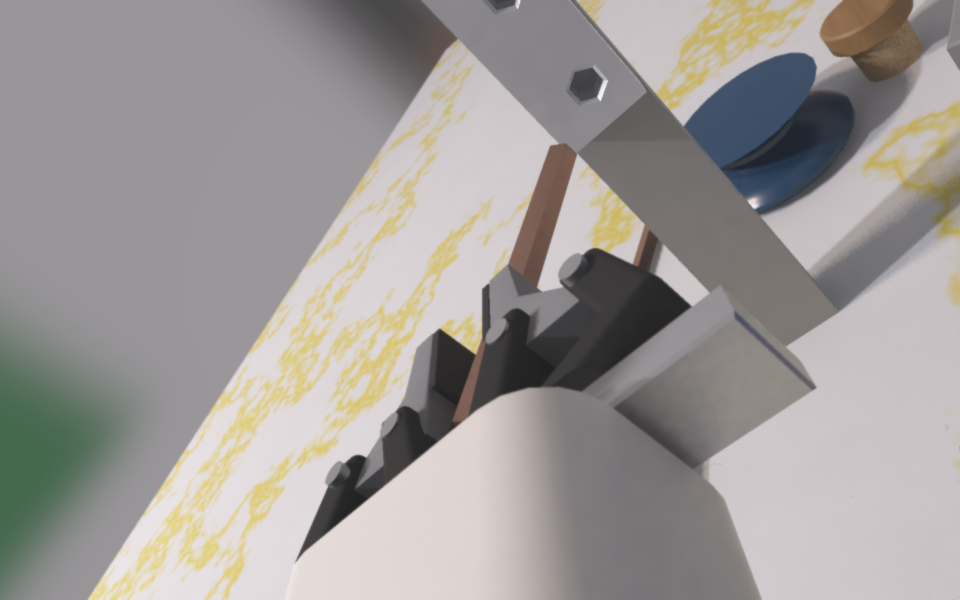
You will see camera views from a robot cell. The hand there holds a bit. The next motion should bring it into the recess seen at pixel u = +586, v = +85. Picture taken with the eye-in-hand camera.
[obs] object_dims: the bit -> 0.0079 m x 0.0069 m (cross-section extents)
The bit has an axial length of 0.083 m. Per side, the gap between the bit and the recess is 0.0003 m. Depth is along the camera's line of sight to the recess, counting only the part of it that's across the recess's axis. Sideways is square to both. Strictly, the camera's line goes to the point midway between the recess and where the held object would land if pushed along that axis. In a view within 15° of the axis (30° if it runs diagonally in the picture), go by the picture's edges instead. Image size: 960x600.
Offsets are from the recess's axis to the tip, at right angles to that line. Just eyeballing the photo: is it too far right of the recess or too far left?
It's too far left.

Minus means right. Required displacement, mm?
-10.7 mm

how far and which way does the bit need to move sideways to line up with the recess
10.7 mm right

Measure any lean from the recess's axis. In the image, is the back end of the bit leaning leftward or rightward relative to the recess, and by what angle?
Leftward, 18°

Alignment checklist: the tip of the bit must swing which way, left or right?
left

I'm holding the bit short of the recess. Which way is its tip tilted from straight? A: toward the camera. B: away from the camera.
A

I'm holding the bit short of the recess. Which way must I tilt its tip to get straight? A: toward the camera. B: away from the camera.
B

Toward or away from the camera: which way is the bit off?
Away from the camera

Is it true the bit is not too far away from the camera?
No
